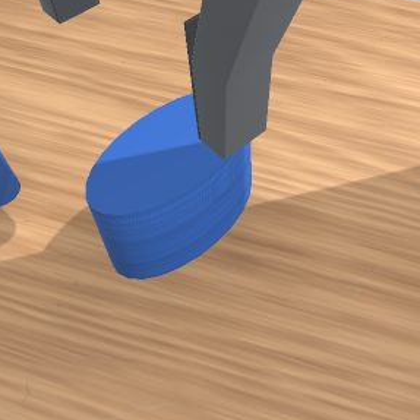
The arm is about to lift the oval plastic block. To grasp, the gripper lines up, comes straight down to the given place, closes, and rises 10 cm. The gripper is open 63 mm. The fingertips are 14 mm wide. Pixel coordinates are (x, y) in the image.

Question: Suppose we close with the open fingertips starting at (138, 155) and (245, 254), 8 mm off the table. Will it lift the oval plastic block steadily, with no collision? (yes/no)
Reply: yes
